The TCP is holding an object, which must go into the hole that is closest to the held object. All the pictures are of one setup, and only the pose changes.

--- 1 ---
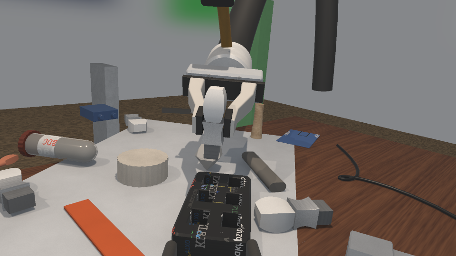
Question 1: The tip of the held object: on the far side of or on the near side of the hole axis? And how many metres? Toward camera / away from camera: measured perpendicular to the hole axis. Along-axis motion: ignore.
Near side, 0.0003 m
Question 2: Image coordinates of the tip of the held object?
[211, 155]
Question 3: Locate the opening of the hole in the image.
[210, 179]
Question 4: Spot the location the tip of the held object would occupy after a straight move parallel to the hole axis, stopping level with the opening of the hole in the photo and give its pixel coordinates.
[210, 179]

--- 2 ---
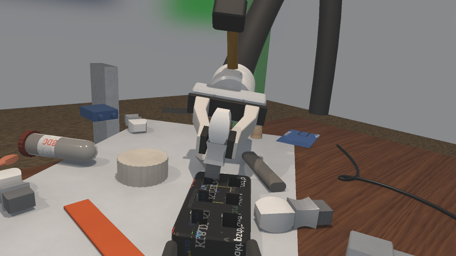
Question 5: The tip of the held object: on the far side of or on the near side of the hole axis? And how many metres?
Far side, 0.0017 m
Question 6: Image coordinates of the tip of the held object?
[212, 174]
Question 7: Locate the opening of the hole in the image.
[210, 179]
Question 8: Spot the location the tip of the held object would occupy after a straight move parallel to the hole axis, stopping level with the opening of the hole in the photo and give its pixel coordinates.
[212, 178]

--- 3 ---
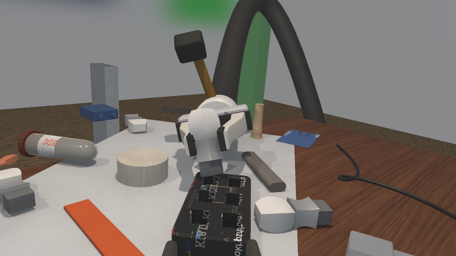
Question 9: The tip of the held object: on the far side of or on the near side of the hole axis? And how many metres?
Near side, 0.0002 m
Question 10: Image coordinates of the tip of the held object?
[212, 175]
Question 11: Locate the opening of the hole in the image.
[210, 179]
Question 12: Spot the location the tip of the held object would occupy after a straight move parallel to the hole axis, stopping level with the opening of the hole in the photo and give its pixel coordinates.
[212, 179]

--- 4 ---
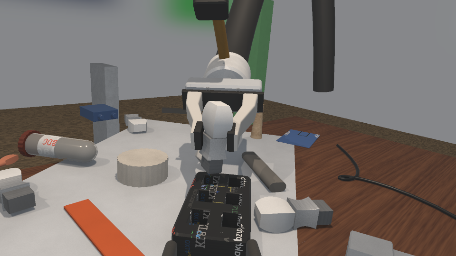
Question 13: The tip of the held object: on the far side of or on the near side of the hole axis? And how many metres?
Near side, 0.0022 m
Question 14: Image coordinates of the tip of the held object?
[210, 169]
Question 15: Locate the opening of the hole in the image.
[210, 179]
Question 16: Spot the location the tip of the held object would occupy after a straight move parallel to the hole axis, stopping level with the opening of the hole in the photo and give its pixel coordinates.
[210, 180]

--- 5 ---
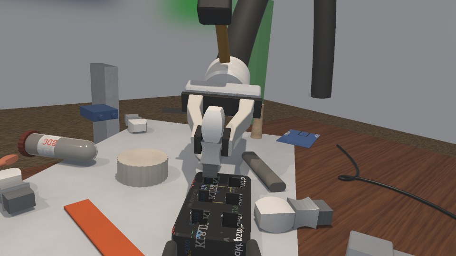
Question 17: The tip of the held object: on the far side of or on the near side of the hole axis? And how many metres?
0.0000 m
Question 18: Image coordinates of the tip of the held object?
[210, 173]
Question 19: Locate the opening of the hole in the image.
[210, 179]
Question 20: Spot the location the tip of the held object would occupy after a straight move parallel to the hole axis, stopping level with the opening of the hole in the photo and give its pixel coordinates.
[210, 179]

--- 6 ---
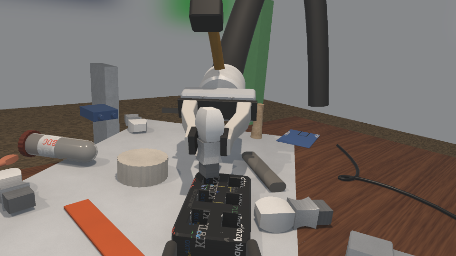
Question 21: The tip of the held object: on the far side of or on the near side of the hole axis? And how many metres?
Far side, 0.0007 m
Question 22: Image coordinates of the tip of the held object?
[208, 174]
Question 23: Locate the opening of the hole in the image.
[210, 179]
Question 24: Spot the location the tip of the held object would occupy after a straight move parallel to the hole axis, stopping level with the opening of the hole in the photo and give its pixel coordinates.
[208, 179]

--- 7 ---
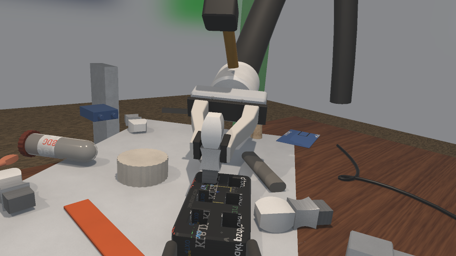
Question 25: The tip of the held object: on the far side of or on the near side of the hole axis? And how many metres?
Far side, 0.0001 m
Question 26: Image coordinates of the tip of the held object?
[210, 179]
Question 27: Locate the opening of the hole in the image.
[210, 179]
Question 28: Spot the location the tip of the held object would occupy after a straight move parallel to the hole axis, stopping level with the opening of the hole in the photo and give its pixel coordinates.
[210, 179]

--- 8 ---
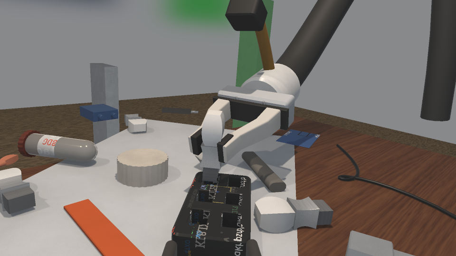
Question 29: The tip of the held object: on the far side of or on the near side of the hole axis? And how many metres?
Far side, 0.0002 m
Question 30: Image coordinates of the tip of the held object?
[210, 177]
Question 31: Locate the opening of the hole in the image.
[210, 179]
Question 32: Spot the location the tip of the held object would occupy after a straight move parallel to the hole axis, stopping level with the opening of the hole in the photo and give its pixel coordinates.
[210, 179]
